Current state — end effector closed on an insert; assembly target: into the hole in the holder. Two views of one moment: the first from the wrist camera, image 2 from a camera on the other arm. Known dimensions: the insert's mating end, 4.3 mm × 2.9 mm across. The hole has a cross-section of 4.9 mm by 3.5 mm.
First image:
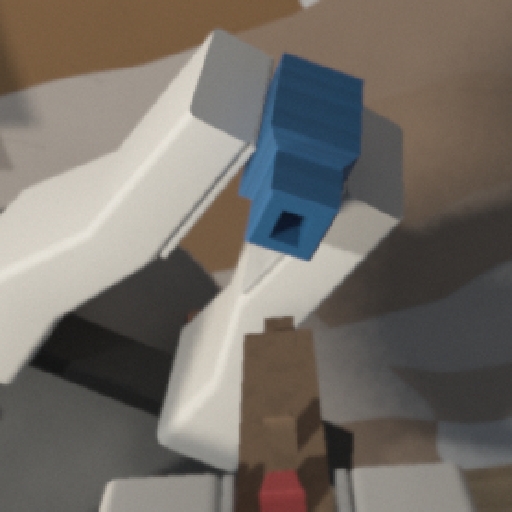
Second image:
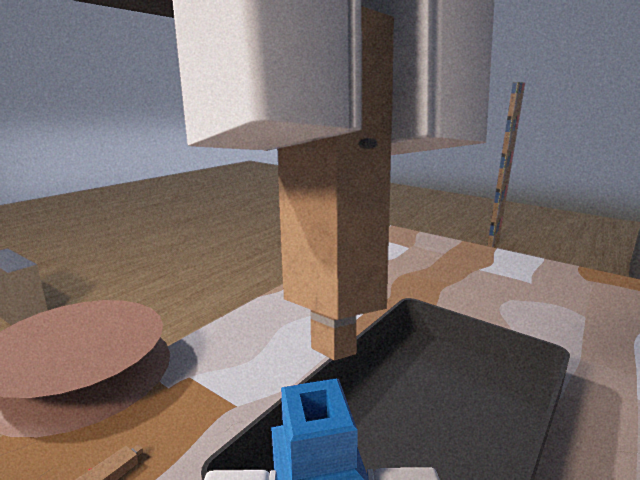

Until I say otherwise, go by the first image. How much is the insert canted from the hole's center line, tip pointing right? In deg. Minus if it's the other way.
-7
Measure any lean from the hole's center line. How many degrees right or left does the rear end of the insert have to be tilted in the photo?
7° left.
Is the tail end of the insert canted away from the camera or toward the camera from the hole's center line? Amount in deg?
toward, 14°
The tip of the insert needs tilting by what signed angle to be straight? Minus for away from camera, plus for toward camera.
+14°
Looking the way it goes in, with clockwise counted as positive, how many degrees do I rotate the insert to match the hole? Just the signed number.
+23
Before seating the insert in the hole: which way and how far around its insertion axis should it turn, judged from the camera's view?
clockwise 23°
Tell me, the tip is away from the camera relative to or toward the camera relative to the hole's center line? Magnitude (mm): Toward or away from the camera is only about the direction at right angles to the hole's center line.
away, 4 mm
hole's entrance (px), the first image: (290, 229)
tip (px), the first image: (280, 332)
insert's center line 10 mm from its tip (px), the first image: (283, 413)
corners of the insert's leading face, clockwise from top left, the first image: (263, 317), (293, 314), (295, 348), (267, 350)
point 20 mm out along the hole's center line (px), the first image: (268, 404)
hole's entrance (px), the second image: (316, 404)
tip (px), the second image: (333, 351)
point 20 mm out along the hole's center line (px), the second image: (313, 254)
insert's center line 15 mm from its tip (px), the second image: (331, 211)
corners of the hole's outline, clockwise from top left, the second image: (299, 393), (326, 389), (335, 416), (305, 421)
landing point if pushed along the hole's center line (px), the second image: (333, 425)
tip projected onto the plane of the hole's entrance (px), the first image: (290, 253)
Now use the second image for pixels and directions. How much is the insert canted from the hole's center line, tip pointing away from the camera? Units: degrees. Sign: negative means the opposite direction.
-15
